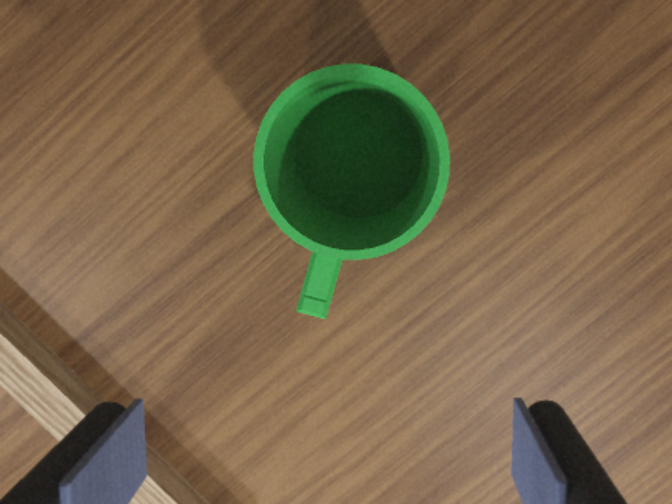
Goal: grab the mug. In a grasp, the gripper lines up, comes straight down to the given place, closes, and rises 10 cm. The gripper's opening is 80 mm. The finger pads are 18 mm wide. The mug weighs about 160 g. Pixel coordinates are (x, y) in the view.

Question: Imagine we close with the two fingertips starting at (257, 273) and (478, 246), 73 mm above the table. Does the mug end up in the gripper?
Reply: No.
